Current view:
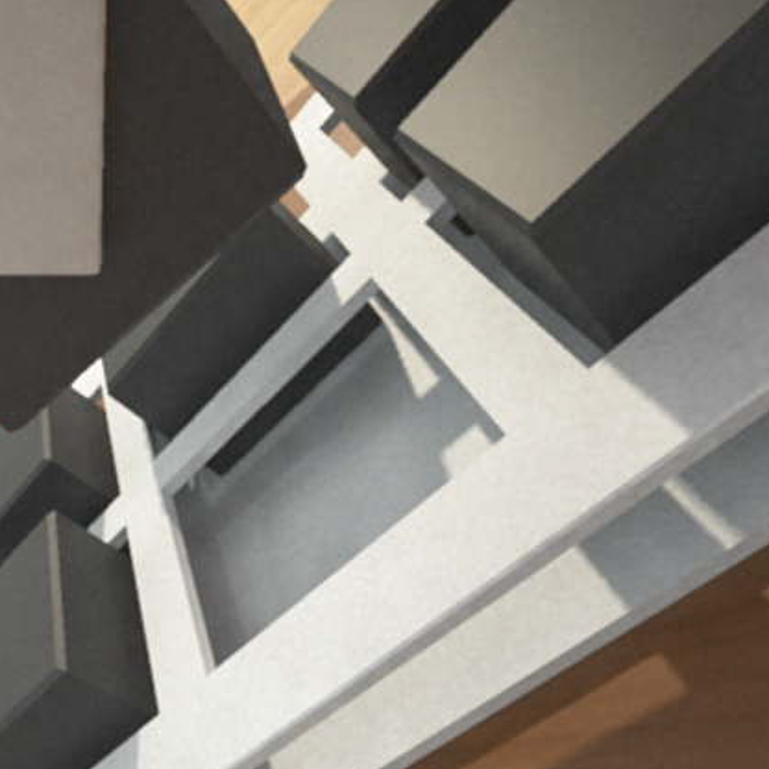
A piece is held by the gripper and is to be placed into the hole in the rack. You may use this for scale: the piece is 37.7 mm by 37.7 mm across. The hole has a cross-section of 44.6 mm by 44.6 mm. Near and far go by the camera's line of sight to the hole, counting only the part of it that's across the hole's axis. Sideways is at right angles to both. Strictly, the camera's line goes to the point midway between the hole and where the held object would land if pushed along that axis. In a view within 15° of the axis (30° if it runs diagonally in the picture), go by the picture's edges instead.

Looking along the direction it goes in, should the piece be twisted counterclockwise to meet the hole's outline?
Yes.

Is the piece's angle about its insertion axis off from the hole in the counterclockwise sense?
No.

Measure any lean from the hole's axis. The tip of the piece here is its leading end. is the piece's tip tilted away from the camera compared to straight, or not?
yes

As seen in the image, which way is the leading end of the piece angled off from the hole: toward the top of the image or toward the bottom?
bottom

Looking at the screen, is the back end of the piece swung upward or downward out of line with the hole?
upward

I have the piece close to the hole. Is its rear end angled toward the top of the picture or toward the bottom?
Top

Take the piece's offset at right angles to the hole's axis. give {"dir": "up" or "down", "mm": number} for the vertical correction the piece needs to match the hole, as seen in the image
{"dir": "down", "mm": 9.5}

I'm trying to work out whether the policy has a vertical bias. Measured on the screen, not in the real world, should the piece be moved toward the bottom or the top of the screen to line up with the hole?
Bottom

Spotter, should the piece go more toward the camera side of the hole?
No
